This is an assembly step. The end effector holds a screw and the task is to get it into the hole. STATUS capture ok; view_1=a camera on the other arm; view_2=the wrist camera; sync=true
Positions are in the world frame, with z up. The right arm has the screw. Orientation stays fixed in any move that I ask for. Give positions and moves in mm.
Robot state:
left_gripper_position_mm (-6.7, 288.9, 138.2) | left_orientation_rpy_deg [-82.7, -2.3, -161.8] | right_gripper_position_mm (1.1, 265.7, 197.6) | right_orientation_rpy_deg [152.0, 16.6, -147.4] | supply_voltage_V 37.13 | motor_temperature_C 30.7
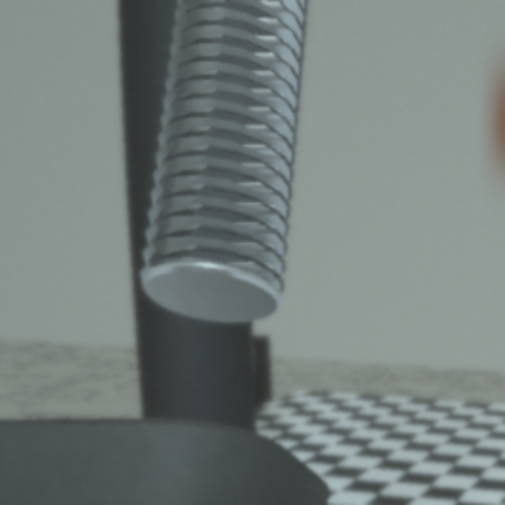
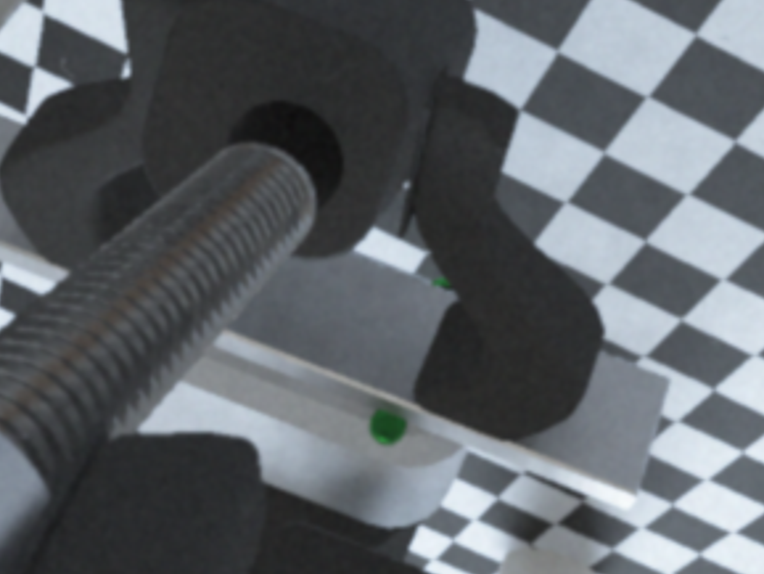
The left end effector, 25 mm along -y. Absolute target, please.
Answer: (-6.7, 263.9, 138.2)
